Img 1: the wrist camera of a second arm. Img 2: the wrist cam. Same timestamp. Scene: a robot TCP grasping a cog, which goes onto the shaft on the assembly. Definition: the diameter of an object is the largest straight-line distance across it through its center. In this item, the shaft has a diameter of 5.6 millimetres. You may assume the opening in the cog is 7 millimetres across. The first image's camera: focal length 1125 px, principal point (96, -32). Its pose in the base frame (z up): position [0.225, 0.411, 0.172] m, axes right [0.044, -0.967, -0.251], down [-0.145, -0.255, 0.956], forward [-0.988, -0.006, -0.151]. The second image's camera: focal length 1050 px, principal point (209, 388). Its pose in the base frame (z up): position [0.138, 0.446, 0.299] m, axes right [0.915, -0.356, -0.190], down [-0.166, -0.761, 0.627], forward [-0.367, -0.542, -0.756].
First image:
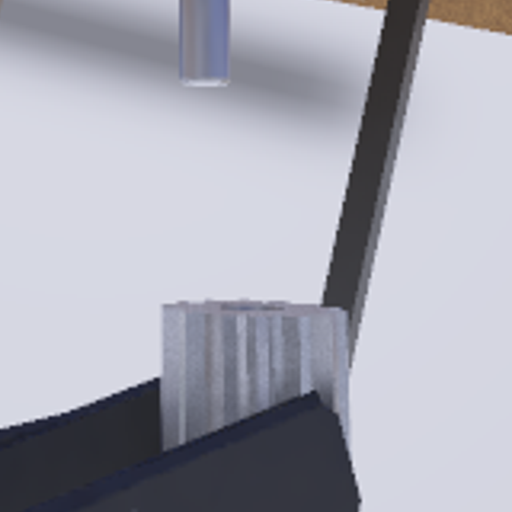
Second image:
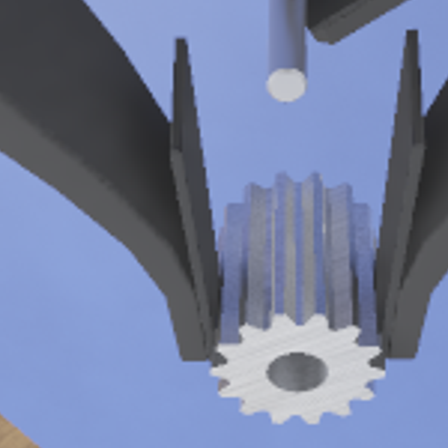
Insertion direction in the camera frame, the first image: [0.01, -0.98, 0.20]
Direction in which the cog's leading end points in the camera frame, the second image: [0.05, -0.78, 0.62]
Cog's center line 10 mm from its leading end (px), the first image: (253, 407)
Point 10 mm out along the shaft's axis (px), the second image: (287, 133)
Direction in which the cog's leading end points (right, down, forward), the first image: [0.01, -0.98, 0.20]
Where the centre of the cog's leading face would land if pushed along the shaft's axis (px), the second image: (295, 116)
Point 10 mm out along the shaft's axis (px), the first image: (205, 176)
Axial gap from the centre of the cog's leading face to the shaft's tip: 23.6 mm
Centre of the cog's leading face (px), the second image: (296, 231)
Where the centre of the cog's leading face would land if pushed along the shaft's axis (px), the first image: (248, 84)
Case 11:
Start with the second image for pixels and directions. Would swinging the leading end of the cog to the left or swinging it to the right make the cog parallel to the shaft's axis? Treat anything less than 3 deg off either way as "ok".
ok
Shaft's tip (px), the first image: (205, 83)
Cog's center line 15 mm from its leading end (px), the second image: (297, 319)
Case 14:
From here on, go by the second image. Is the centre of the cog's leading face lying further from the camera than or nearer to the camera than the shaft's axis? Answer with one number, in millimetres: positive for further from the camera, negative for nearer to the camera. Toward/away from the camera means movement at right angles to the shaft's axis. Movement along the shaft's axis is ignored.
+4.8
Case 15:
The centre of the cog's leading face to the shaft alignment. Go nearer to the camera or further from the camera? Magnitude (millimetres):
Nearer, 4.8 mm
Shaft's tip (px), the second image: (287, 87)
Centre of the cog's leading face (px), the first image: (252, 307)
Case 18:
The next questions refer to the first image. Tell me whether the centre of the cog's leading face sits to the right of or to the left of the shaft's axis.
Right
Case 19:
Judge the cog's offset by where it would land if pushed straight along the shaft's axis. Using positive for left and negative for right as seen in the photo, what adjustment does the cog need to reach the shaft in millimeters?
+4.8 mm
